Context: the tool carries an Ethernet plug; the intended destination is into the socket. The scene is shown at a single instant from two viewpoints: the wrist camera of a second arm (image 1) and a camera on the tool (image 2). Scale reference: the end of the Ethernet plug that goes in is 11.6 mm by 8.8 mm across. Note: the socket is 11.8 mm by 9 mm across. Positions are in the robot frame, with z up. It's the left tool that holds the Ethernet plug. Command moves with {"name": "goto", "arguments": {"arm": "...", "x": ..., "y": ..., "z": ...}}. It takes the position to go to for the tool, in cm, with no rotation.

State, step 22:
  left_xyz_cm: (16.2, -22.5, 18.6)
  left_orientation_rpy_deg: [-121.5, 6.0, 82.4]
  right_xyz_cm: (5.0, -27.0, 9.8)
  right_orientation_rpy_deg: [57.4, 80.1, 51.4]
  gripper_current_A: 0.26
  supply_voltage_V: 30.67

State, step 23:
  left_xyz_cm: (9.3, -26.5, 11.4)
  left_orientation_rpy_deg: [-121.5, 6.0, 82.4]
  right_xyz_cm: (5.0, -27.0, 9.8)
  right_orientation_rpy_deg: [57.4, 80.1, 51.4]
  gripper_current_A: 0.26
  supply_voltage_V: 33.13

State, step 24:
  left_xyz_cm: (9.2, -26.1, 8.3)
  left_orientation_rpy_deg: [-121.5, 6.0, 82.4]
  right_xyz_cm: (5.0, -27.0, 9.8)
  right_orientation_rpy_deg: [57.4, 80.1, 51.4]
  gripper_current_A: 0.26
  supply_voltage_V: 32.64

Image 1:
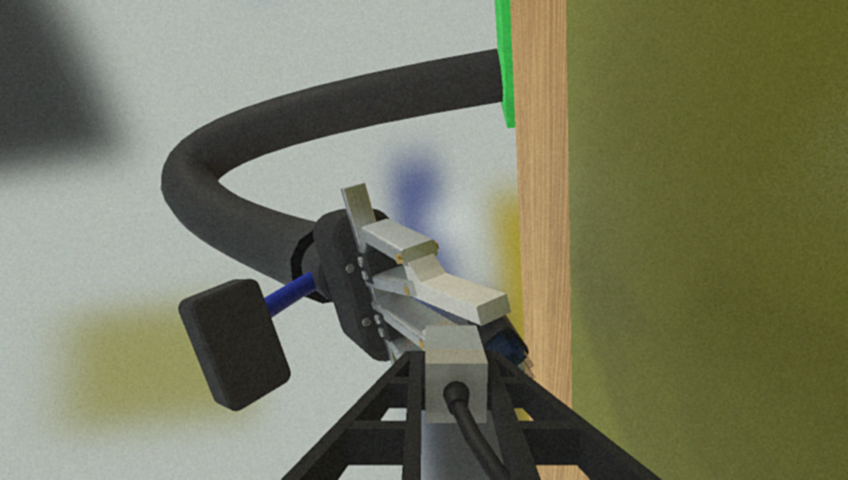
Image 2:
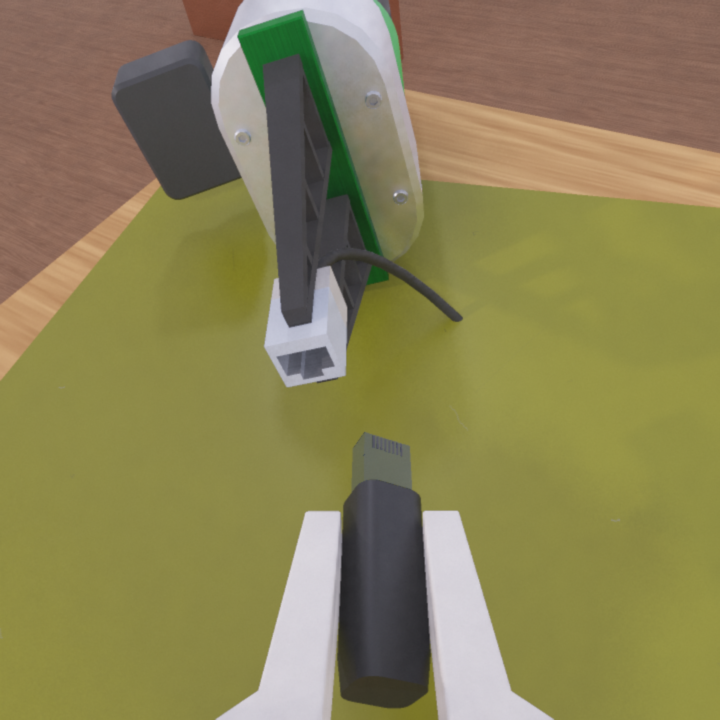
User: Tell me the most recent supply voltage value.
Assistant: 32.64 V
